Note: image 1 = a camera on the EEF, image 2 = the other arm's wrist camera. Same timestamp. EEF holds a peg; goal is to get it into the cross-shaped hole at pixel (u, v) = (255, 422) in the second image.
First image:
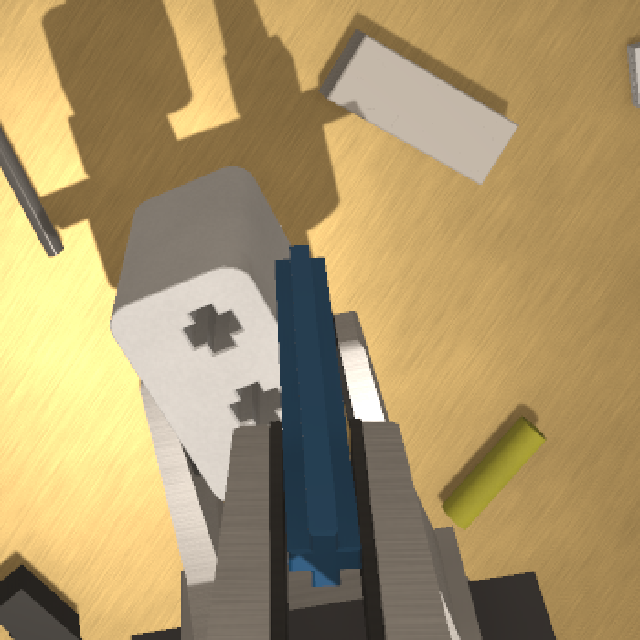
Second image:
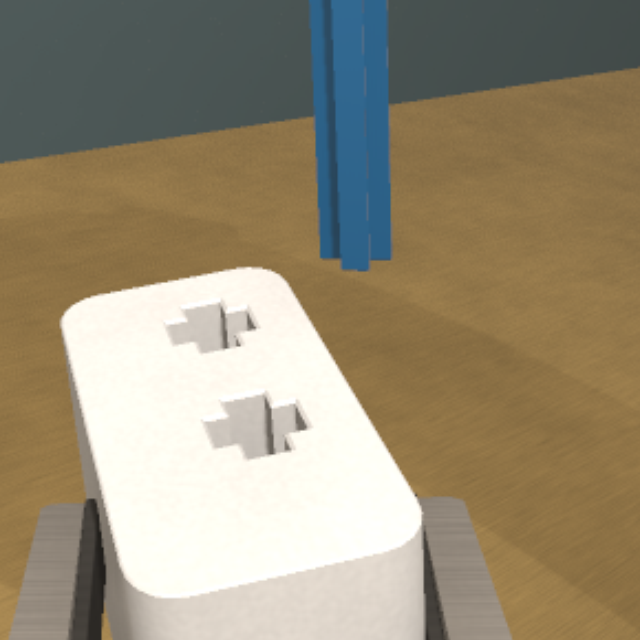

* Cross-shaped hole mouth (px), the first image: (258, 406)
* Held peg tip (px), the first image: (300, 265)
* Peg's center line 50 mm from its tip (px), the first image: (320, 509)
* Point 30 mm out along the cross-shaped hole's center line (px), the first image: (257, 549)
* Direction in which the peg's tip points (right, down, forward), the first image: [0.03, -0.38, 0.93]
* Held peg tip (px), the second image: (356, 254)
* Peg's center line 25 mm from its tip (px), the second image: (349, 48)
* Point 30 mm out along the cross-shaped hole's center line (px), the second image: (231, 135)
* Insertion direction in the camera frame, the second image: [0.11, 0.93, 0.36]
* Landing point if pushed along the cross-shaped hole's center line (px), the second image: (356, 264)
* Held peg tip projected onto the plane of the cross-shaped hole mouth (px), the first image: (299, 260)

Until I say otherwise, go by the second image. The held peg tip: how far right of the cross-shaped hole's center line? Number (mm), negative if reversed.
11

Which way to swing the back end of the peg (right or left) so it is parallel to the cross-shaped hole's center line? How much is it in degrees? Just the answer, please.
Left, 1 degree

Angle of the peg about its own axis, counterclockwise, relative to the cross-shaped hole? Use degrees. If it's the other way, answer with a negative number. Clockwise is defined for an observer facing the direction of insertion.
-22

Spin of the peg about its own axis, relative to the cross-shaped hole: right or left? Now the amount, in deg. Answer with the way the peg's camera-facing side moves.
Left, 22 degrees

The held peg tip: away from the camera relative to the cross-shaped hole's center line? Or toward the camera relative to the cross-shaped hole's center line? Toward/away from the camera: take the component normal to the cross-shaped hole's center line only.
Away

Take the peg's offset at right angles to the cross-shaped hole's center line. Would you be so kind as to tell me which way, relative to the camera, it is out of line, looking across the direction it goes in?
Away from the camera

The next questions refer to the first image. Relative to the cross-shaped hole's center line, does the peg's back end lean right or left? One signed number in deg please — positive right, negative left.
1

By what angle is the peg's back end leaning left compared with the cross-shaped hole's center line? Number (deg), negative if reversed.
-1
